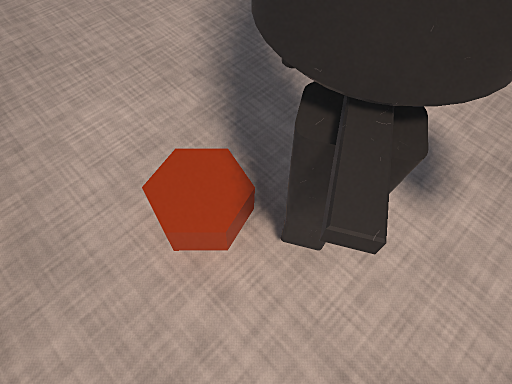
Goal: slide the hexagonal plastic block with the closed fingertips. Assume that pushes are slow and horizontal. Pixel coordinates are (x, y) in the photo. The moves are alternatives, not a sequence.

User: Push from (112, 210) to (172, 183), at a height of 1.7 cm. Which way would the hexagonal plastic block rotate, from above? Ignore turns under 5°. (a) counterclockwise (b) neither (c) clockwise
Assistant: c

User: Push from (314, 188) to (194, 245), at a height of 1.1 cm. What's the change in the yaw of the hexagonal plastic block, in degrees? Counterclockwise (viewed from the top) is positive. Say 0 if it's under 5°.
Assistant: -52

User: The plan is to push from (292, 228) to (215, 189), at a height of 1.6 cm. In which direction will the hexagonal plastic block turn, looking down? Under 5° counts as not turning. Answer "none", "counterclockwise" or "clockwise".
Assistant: counterclockwise

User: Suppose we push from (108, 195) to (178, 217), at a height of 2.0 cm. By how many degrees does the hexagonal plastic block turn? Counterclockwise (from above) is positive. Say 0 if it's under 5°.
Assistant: 25

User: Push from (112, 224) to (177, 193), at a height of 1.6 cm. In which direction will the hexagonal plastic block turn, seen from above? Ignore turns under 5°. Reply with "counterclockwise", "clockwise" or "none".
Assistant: clockwise

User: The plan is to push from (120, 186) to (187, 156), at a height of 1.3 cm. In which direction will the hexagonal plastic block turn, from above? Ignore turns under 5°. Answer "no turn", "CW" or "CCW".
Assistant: CW
